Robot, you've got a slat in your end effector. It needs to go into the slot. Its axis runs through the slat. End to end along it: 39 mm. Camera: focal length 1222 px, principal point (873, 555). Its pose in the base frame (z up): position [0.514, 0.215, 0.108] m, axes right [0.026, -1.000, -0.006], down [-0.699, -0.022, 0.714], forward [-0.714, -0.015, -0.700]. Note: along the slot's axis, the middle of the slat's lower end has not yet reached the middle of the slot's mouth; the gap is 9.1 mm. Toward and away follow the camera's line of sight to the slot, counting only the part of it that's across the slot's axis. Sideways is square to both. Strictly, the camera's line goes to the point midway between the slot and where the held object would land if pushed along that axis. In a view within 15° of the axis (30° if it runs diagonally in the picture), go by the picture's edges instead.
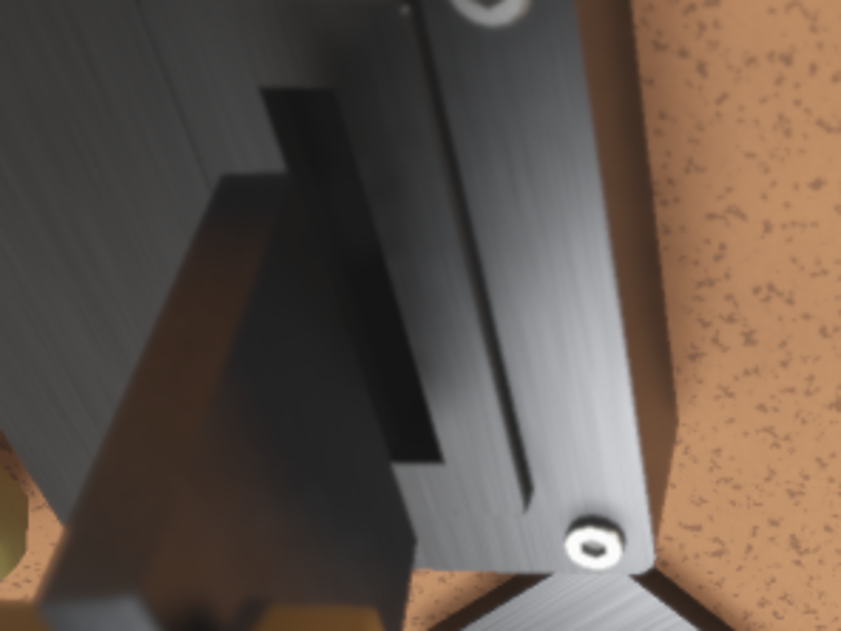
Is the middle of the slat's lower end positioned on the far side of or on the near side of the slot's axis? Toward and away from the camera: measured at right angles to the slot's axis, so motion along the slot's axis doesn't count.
Far side

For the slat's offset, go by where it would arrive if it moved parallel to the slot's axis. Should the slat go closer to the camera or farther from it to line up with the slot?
Closer

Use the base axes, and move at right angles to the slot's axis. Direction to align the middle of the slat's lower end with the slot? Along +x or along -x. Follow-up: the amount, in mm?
1 mm +x

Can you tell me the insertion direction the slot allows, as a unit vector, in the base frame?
[0.00, 0.00, -1.00]

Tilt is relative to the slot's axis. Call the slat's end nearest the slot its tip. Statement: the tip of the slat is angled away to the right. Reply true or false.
false

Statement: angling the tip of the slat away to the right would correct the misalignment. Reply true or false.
true

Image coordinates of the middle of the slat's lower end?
(333, 380)

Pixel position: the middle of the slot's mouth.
(363, 299)

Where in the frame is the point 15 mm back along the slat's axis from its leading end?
(298, 514)

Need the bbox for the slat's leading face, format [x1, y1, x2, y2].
[221, 169, 418, 542]

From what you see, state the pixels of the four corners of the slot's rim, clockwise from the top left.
(257, 86), (334, 88), (446, 465), (386, 463)

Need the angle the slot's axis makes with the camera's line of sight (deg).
40

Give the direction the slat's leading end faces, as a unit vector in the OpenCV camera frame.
[-0.15, -0.71, 0.69]

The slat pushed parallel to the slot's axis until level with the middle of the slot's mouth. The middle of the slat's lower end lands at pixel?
(368, 311)

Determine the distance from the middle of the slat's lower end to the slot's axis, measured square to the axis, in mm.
1
